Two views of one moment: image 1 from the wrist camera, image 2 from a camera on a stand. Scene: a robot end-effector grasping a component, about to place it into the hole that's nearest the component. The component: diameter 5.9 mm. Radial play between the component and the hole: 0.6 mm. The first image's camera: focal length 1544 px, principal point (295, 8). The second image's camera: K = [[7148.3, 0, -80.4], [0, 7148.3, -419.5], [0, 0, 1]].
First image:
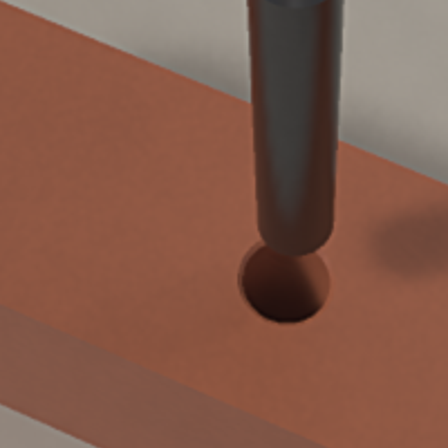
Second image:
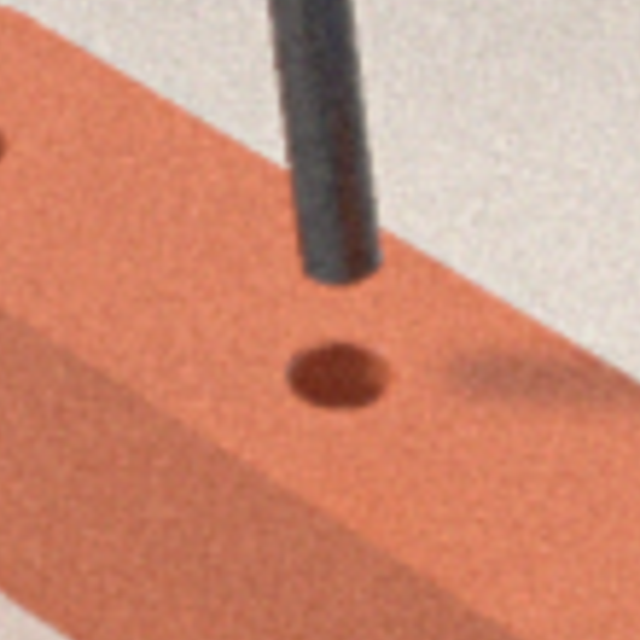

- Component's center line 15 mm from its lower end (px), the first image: (295, 126)
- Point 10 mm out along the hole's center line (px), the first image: (299, 230)

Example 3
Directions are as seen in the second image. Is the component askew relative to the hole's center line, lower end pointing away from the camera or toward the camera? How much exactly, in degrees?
5° toward

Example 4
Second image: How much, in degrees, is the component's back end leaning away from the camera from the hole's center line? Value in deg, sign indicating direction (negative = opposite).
+5
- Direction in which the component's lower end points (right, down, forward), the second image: [0.13, 0.86, 0.49]

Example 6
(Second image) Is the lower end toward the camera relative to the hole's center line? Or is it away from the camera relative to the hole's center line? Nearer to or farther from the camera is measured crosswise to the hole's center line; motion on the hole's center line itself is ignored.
Away

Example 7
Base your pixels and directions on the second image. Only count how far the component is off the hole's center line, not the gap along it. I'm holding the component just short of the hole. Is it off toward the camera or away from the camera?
It's off away from the camera.
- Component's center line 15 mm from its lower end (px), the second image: (320, 90)

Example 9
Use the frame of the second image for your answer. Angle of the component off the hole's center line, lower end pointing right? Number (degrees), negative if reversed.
+4
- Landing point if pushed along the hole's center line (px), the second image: (345, 363)
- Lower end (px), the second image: (342, 268)
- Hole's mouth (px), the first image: (286, 279)
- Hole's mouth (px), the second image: (341, 373)
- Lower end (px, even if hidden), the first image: (295, 224)
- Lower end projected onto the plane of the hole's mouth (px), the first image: (285, 267)
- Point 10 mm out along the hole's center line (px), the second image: (337, 263)
